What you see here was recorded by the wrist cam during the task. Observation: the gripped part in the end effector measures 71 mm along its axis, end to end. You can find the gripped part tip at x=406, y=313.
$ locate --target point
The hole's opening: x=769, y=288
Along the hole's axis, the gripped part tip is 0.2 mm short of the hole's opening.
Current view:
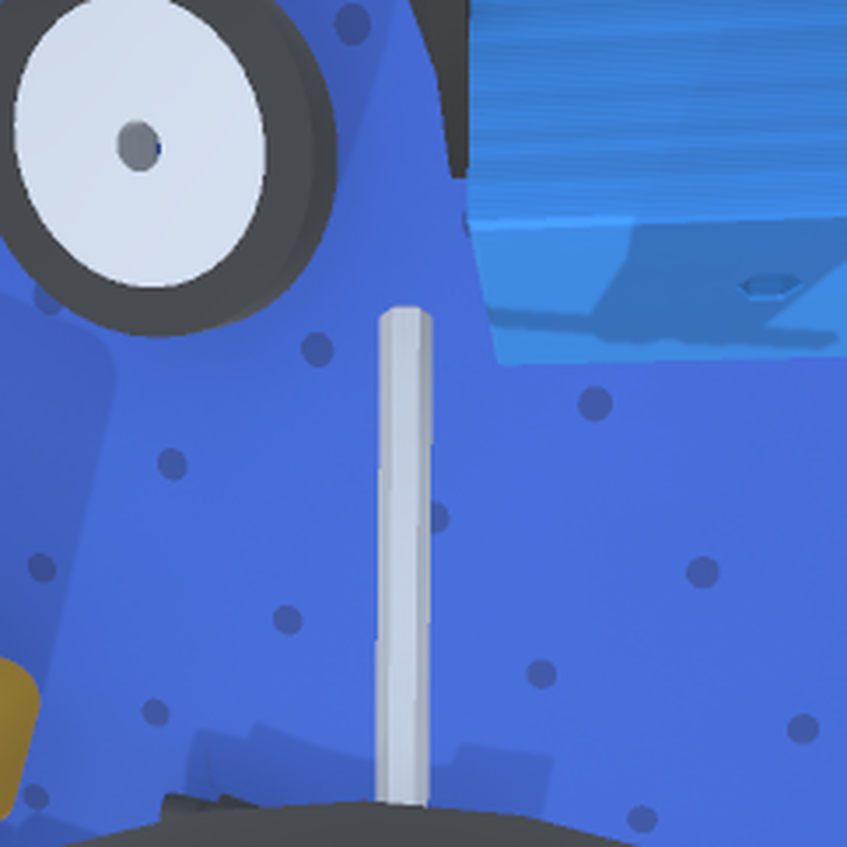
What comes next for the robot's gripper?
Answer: Turn the gripped part 8° counterclockwise, as seen from its rear end. Shift the gripped part 28.7 mm right and 2.9 mm closer to the camera. Then guide it straight in.
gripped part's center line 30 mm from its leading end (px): x=402, y=681
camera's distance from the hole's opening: 11.4 cm
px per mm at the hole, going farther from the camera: 5.7
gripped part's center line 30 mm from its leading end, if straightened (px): x=402, y=681
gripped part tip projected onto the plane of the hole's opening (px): x=406, y=311
